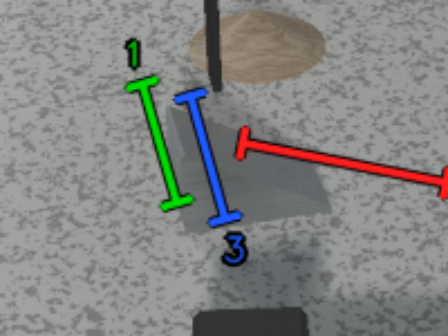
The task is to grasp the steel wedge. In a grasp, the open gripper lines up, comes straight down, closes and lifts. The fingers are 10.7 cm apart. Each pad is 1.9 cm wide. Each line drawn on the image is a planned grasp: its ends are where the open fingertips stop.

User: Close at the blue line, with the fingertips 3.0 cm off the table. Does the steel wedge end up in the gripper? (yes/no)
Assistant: yes
